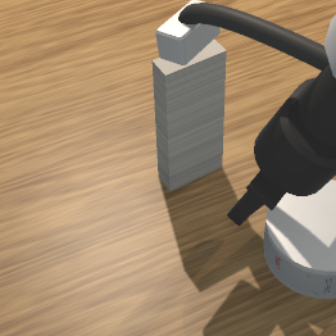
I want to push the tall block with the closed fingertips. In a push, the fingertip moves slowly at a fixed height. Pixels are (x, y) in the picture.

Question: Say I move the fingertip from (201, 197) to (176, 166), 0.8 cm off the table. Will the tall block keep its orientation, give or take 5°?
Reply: No
